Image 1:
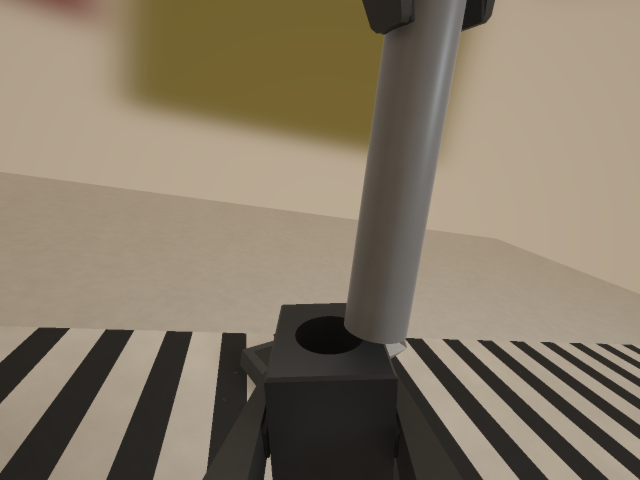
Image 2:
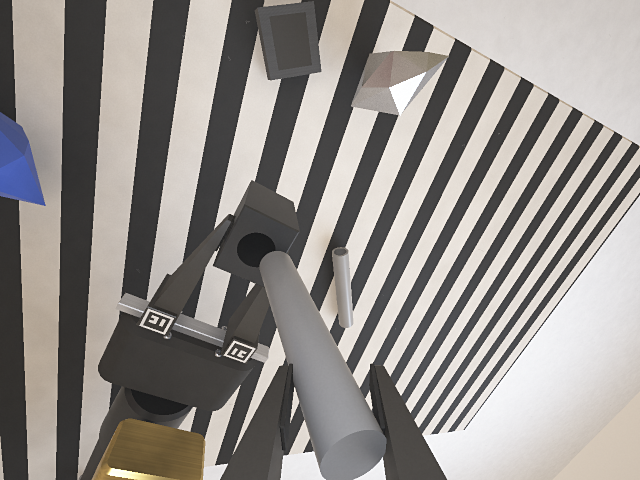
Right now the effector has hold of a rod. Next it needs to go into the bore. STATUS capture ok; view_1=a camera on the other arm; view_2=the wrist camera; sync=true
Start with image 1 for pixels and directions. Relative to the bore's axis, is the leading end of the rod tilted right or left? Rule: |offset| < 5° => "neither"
left

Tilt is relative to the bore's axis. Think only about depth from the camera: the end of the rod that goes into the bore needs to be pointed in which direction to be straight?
Away from the camera

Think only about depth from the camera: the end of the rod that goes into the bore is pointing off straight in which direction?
Toward the camera
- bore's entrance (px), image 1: (329, 333)
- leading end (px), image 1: (374, 328)
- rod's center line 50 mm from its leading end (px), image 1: (404, 142)
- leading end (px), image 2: (276, 266)
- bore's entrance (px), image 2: (256, 250)
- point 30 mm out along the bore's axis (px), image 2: (253, 279)
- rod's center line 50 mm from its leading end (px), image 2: (299, 323)
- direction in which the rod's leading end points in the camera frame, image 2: [-0.30, -0.37, 0.88]
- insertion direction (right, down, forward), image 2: [-0.14, -0.39, 0.91]
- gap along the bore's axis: 3 mm
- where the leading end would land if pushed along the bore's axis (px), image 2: (276, 263)
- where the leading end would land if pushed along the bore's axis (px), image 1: (374, 336)

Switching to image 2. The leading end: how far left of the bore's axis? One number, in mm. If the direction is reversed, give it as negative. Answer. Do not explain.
-10

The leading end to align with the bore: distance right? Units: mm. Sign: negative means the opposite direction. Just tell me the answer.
-10
